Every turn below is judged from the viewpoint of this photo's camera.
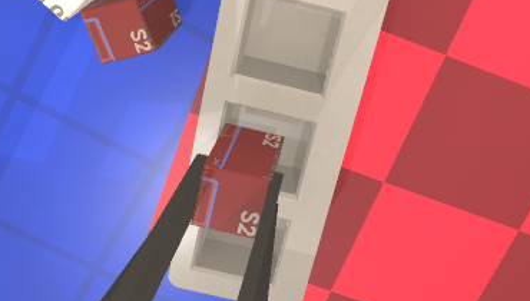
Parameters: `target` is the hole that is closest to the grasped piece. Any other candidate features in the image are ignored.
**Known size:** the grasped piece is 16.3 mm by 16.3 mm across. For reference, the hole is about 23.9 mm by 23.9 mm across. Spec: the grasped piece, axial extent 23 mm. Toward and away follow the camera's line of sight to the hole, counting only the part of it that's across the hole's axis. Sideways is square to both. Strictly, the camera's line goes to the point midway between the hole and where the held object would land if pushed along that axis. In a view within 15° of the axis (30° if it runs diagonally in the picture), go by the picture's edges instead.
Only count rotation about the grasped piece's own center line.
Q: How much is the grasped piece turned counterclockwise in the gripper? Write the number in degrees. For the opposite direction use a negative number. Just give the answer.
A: 0
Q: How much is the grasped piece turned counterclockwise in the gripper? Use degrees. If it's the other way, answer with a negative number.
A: 0
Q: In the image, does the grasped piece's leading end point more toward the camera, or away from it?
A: away
